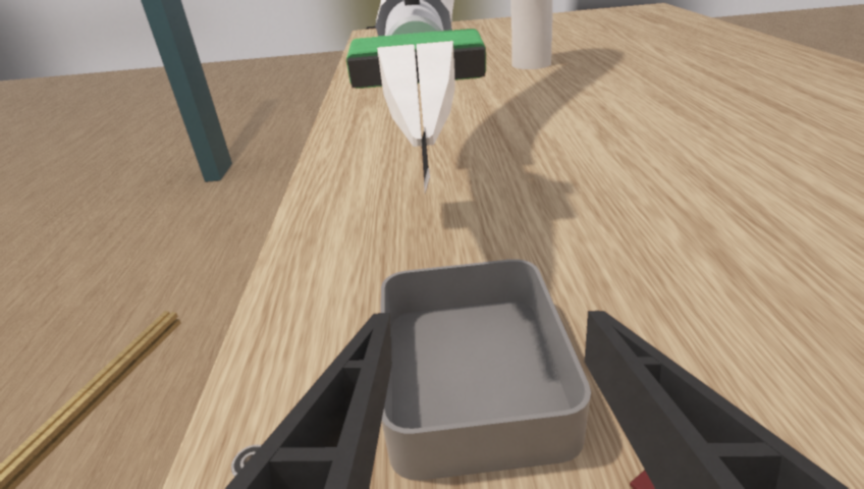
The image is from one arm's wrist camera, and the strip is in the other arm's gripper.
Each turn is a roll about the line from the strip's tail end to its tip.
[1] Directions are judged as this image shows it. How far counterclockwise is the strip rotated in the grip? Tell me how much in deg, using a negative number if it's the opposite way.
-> -19
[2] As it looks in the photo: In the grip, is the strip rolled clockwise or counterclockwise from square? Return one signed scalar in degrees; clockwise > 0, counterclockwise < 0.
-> +19
